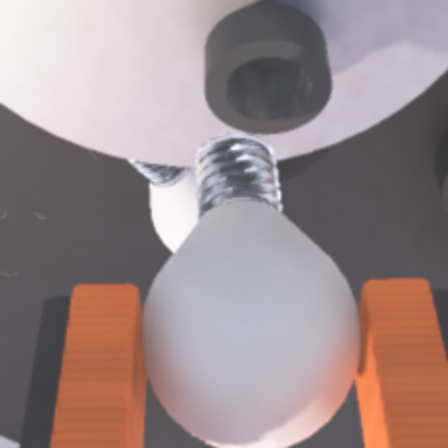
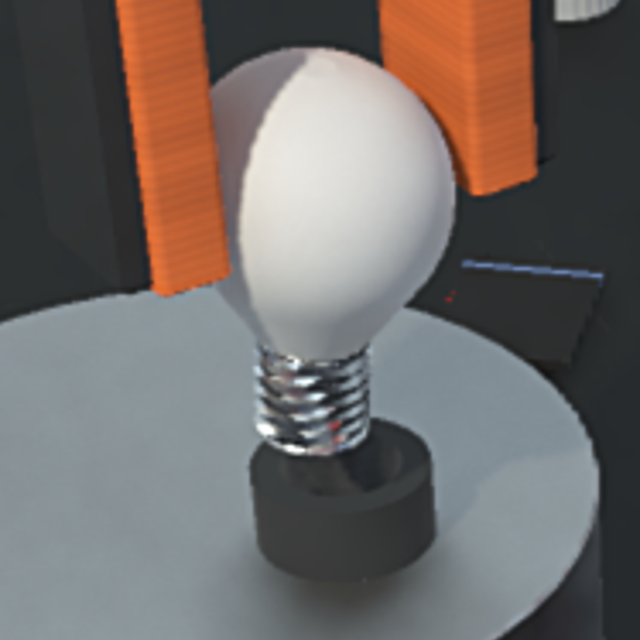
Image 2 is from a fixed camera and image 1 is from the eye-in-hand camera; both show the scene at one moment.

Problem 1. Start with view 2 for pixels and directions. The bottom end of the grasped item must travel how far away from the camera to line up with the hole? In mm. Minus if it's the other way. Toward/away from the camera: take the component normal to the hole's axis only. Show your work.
View 2: leading end at (312, 425), hole at (340, 463)
View 1: leading end at (234, 156), hole at (268, 89)
Let g be the gap along the axis, d the offset away from view 2's camera, and s the offset to the right in view 2
s ≈ -3.0 mm
In view 2 it looks 4.8 mm out along the axis: 0.84 g + 0.54 d = 4.8
In view 1 it looks 10.9 mm out along the axis: 0.68 g - 0.62 d + 0.39 s = 10.9
Solving: g = 10.7 mm, d = -7.7 mm
Answer: 7.7

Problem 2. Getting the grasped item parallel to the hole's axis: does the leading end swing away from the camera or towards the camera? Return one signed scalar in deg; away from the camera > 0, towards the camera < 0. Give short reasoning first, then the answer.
If it were straight, the grasped item would be seen about 58° from end-on
It's seen about 55° from end-on
Its rear end leans 58 - 55 = 3° towards the camera, so its leading end points away from the camera
Answer: -3

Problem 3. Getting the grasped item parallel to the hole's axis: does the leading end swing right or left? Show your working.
Leading end at (312, 425)
30 mm back along its center line: (314, 209)
If it were straight, that would be at (290, 202)
The difference has a component of 23.1 px right
At about 8.82 px/mm, that's 23.1 / 8.82 = 2.6 mm
Its rear end leans asin(2.6 / 30) = 5° that way, so its leading end points left
Answer: right

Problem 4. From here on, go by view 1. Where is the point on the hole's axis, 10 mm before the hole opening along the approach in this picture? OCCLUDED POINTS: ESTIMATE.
(271, 130)

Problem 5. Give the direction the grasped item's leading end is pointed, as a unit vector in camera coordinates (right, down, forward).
[-0.06, -0.74, 0.67]

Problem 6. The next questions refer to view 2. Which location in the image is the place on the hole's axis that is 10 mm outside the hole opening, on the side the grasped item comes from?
(334, 394)

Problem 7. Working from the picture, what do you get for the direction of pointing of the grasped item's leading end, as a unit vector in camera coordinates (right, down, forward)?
[-0.13, 0.73, 0.67]

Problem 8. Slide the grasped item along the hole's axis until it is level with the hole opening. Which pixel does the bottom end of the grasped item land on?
(319, 499)

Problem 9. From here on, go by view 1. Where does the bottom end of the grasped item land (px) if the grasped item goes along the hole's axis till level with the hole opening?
(233, 113)
